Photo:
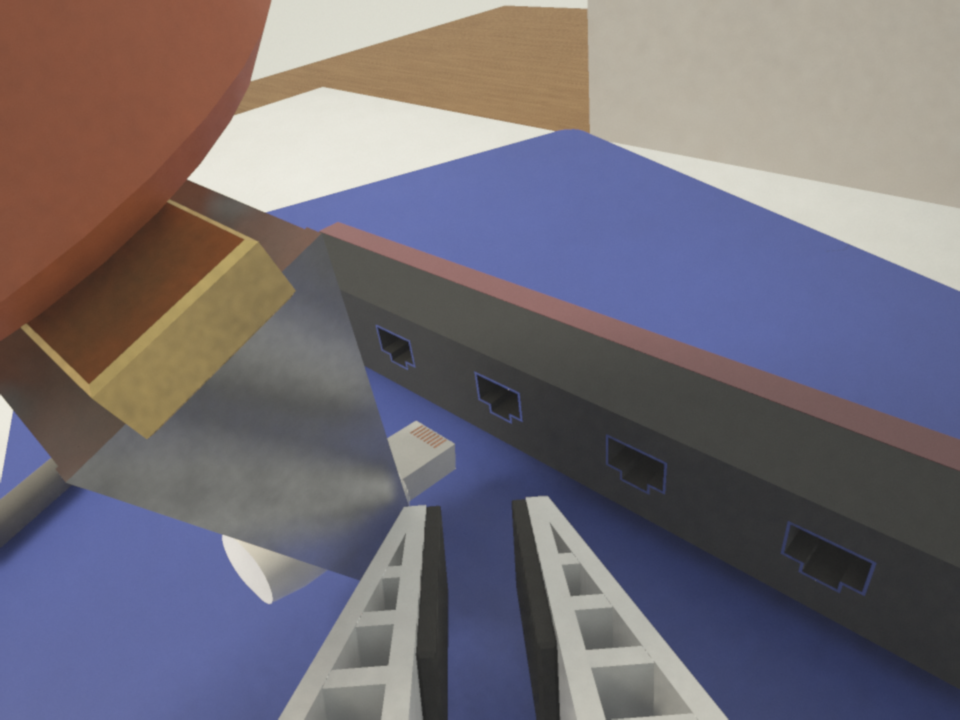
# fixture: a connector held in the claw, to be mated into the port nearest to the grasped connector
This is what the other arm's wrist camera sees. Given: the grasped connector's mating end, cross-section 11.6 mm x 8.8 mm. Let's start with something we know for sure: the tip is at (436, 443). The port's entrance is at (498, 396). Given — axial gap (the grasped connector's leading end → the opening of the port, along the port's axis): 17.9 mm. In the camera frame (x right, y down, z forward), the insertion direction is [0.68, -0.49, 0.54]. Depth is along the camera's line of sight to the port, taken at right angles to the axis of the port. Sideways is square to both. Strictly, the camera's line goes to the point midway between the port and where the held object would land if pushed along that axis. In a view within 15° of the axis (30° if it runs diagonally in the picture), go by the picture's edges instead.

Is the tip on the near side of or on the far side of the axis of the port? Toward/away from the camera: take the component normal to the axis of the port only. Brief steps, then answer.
Tip at (436, 443), port at (498, 396)
Gap along the axis ≈ 17.9 mm
Pushed straight in, it lands at (493, 399)
Its miss has a component of 6.2 px to the far side
Scale that way ≈ 2.39 px/mm
Offset = 6.2 / 2.39 = 2.6 mm
=> far side
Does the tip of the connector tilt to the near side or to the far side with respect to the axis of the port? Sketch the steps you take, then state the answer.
Tip at (436, 443)
30 mm back along its center line: (319, 520)
If it were straight, that would be at (322, 533)
The difference has a component of 4.2 px to the near side
At about 1.44 px/mm, that's 4.2 / 1.44 = 2.9 mm
Its tail end leans asin(2.9 / 30) = 6° that way, so its tip points to the far side
=> far side
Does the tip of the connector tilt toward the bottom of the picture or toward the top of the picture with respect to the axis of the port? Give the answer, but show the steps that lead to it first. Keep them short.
Tip at (436, 443)
30 mm back along its center line: (319, 520)
If it were straight, that would be at (322, 533)
The difference has a component of 11.8 px toward the top of the picture
At about 5.4 px/mm, that's 11.8 / 5.4 = 2.2 mm
Its tail end leans asin(2.2 / 30) = 4° that way, so its tip points toward the bottom of the picture
=> down
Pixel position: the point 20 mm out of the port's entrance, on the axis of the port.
(433, 446)
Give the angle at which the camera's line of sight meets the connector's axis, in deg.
58°
